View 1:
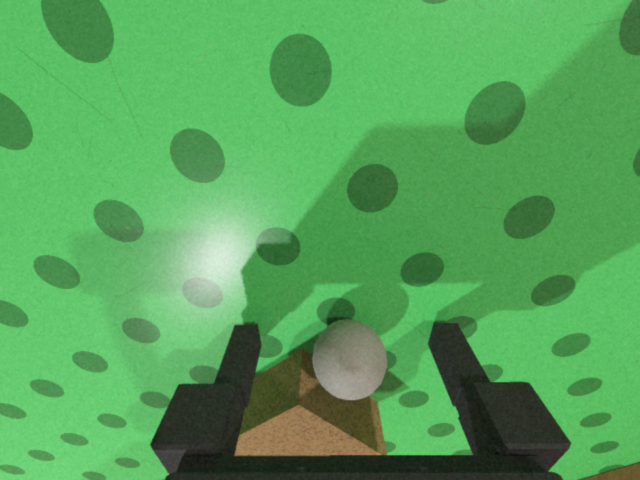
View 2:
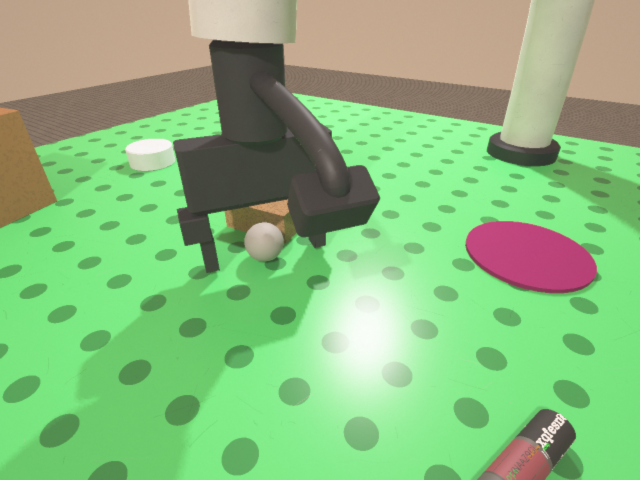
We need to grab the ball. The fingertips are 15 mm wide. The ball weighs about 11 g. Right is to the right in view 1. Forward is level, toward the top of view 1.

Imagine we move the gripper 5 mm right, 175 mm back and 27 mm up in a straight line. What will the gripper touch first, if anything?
The sponge
